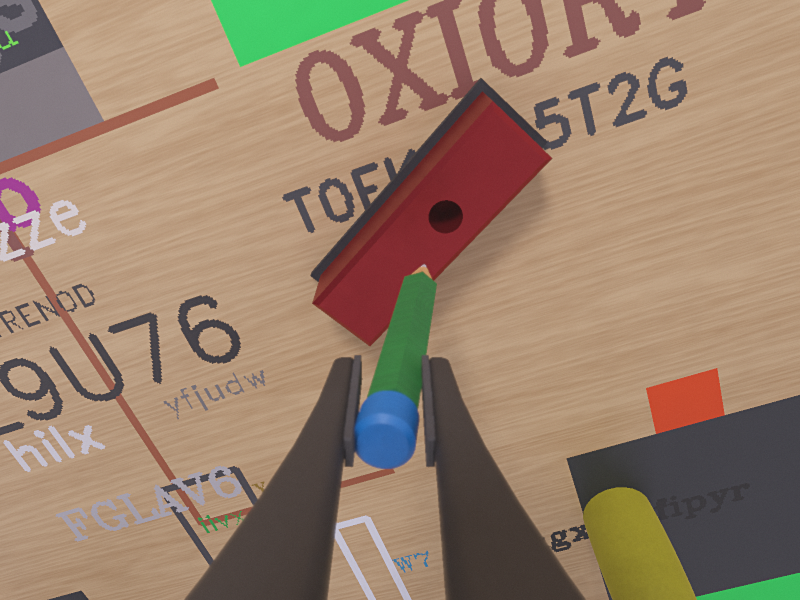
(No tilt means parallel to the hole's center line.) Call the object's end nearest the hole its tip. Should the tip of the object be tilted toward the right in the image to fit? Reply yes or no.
no
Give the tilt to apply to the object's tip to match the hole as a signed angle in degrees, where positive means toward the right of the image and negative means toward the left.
-5°
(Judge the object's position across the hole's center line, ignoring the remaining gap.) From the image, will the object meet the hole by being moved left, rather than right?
No
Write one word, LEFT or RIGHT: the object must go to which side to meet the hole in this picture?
RIGHT
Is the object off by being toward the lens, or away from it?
Away from the lens, 9.0 mm.
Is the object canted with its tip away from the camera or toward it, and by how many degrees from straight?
Tip away from the camera, 5°
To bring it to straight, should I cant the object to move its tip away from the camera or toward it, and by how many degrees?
Tip toward the camera, 5°
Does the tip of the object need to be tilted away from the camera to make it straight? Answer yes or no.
no
